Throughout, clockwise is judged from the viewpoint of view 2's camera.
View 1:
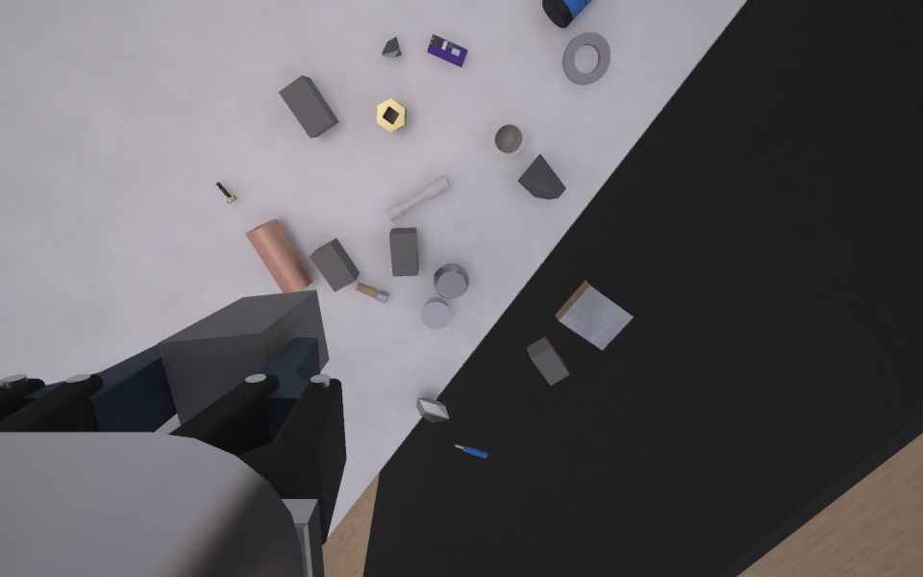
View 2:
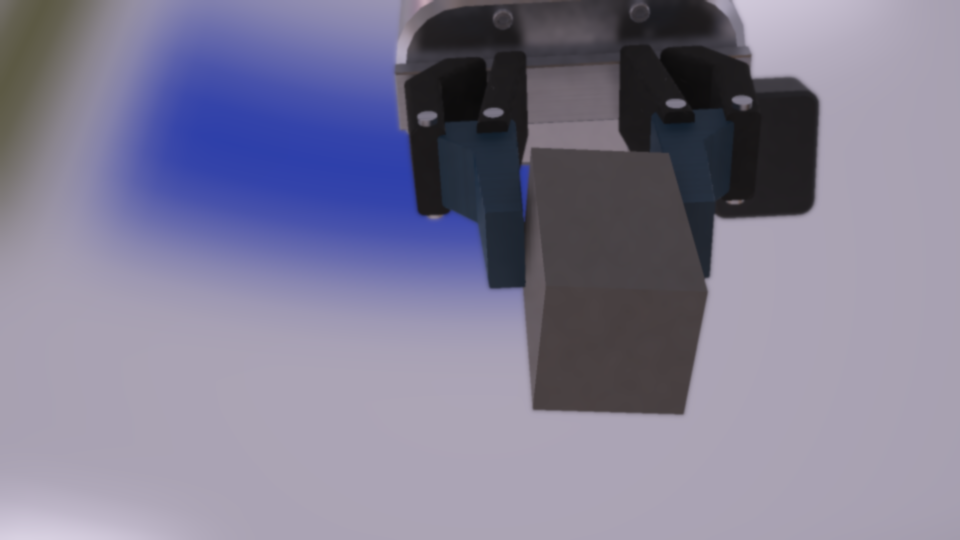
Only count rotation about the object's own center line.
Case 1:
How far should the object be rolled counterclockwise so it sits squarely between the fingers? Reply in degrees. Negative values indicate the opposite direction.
6
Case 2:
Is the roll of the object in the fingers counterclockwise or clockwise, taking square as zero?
Clockwise
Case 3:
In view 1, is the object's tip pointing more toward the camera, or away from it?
Away
